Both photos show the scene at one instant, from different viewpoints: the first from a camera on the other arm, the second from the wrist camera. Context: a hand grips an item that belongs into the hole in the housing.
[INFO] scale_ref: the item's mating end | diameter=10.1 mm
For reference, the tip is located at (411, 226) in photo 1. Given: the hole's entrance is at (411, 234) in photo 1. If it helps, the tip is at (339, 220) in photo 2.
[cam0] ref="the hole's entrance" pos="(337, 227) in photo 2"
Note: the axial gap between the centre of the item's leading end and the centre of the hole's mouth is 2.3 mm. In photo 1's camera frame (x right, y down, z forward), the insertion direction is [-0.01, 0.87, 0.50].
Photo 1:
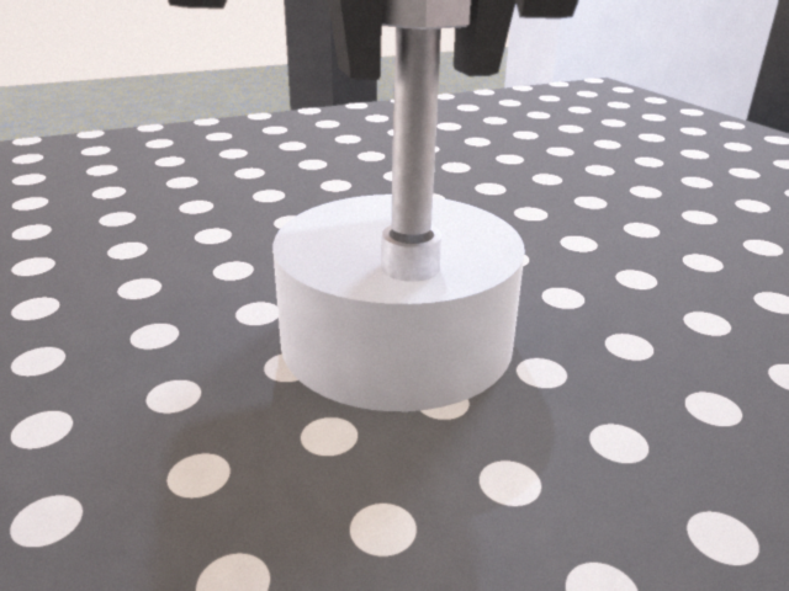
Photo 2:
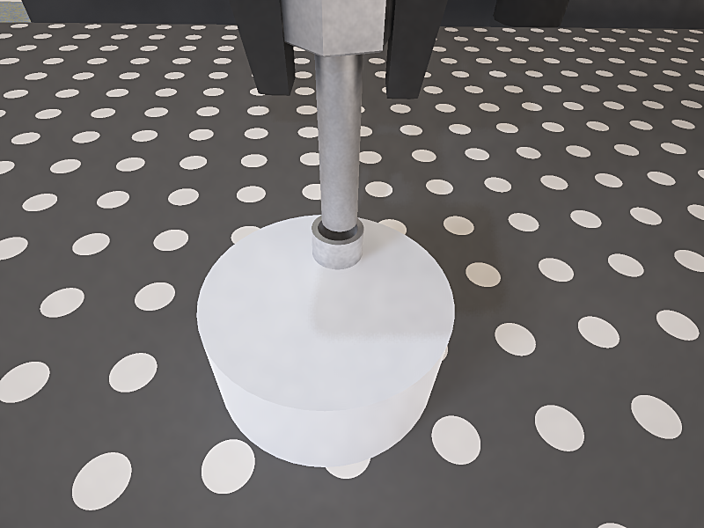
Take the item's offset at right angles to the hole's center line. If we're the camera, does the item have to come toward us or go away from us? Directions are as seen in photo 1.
away from us
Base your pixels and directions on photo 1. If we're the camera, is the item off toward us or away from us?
toward us
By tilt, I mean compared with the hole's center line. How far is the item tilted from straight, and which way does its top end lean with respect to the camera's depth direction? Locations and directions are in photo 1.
2 degrees, top end away from the camera
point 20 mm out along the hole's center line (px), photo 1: (413, 157)
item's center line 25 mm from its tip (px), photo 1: (414, 127)
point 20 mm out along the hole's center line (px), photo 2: (339, 166)
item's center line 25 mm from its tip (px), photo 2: (339, 140)
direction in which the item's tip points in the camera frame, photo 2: [-0.02, 0.69, 0.72]
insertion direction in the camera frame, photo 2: [-0.04, 0.72, 0.70]
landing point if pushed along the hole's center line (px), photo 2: (339, 226)
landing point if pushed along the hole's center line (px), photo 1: (410, 235)
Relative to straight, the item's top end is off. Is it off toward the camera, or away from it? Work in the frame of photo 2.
toward
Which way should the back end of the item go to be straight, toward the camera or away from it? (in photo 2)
Away from the camera, by 2°.
